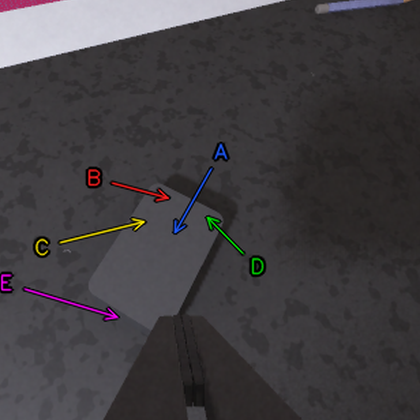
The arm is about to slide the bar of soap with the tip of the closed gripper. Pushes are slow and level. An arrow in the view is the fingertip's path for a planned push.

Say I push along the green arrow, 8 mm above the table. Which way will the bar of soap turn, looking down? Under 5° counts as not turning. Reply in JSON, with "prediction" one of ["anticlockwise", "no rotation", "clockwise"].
{"prediction": "anticlockwise"}
